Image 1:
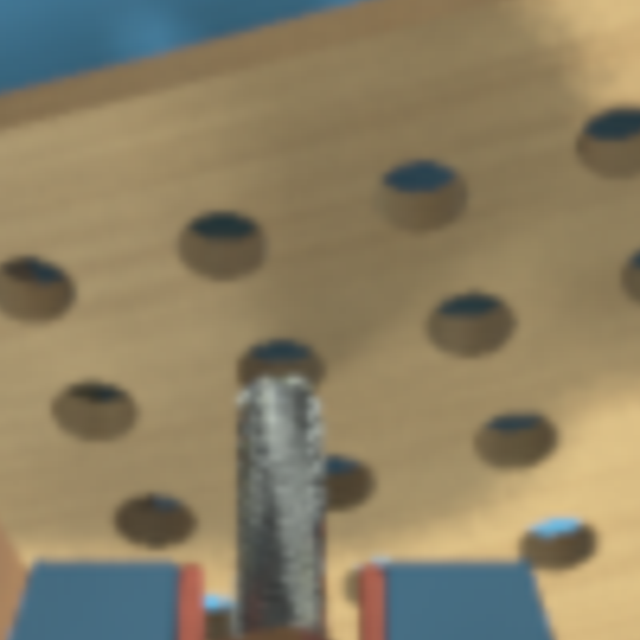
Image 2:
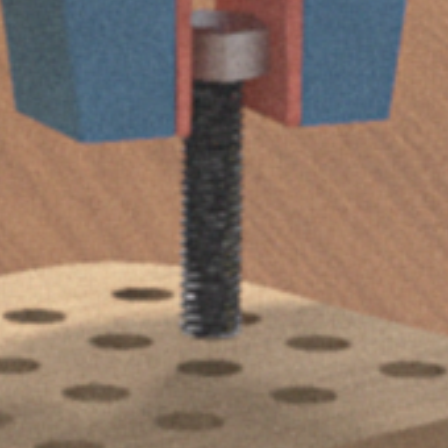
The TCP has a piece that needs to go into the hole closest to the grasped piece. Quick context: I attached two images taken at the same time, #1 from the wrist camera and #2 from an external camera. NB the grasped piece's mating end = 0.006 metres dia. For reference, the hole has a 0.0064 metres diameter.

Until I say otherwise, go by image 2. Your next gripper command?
It's lined up and straight, so slide it straight in.

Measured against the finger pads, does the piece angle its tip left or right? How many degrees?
0°
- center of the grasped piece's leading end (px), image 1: [280, 403]
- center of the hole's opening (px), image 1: [280, 371]
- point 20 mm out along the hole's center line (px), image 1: [280, 581]
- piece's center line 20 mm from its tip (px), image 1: [281, 620]
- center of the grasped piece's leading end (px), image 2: [210, 333]
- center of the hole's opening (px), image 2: [209, 367]
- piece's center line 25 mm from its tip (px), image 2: [213, 67]
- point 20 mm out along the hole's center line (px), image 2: [212, 156]
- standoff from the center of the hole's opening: 3.3 mm
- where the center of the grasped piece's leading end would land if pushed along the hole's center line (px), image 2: [209, 367]
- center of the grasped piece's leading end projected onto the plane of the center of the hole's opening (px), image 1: [280, 371]
